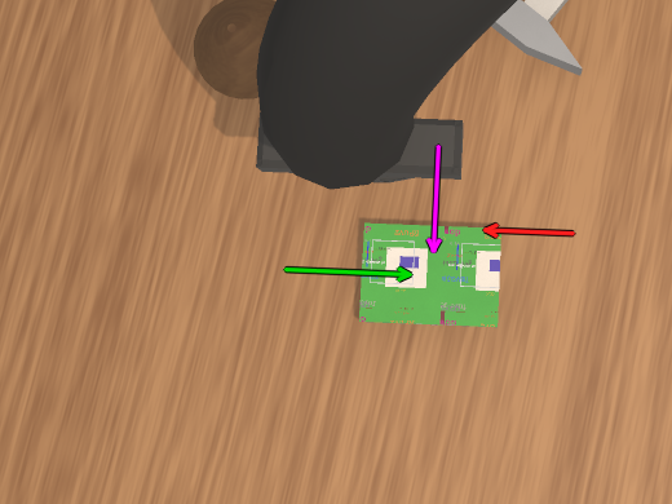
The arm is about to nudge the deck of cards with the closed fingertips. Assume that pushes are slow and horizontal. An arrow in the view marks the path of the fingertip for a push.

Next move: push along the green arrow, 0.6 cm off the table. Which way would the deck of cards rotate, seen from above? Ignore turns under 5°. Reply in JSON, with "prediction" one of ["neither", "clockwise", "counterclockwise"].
{"prediction": "neither"}
